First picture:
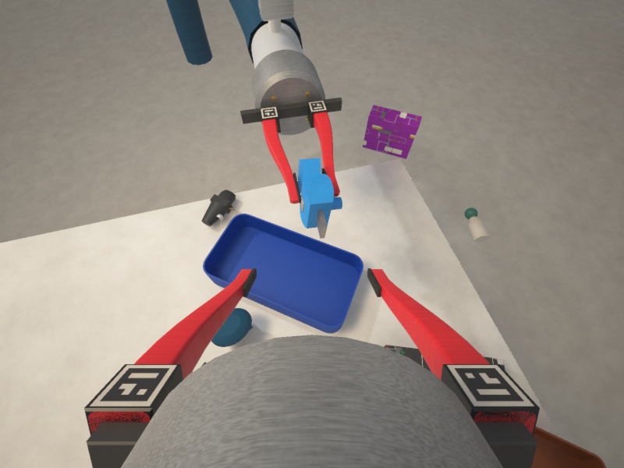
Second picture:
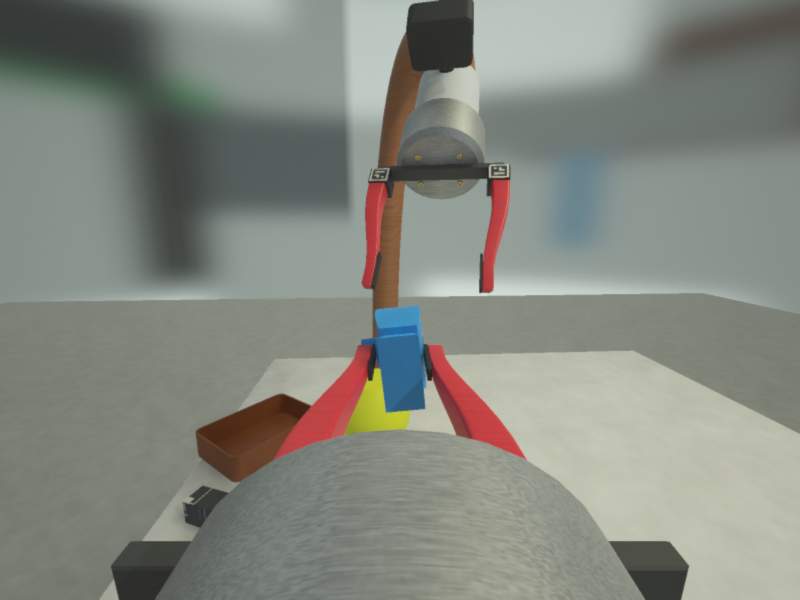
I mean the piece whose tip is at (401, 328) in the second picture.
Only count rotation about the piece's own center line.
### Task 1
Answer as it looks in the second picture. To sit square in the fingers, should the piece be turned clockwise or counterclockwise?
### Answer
Clockwise
